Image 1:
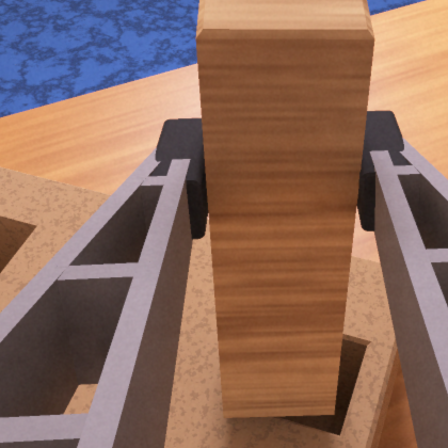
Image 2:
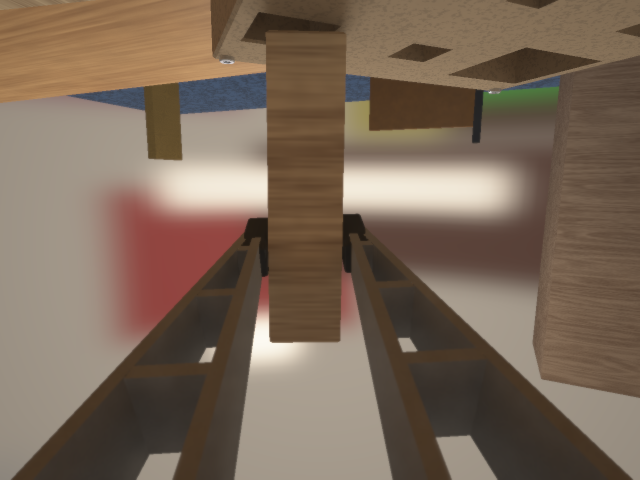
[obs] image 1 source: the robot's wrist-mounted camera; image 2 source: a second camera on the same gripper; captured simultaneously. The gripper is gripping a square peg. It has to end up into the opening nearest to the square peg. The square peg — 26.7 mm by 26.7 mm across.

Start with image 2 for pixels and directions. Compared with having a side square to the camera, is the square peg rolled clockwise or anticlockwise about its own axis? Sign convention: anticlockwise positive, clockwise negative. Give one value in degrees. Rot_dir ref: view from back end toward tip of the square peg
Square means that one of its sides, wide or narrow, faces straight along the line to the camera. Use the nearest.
0
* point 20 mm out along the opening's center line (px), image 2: (288, 91)
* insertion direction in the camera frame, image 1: [-0.03, 0.74, 0.67]
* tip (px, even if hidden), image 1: (277, 370)
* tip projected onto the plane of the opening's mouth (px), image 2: (306, 32)

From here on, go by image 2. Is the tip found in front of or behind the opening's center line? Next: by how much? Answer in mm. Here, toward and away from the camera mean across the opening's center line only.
2.1 mm in front
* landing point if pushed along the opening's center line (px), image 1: (277, 379)
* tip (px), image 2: (306, 43)

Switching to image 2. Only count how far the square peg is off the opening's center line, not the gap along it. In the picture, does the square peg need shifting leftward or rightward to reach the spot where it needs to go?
It needs shifting leftward.

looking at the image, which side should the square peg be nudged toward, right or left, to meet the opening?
left
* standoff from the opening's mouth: 3.8 mm
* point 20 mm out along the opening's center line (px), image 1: (305, 325)
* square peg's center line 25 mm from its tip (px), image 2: (306, 114)
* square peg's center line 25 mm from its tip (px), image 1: (278, 310)
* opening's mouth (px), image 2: (287, 33)

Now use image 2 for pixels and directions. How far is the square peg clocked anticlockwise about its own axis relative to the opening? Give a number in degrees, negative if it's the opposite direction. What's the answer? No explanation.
20
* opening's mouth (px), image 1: (303, 371)
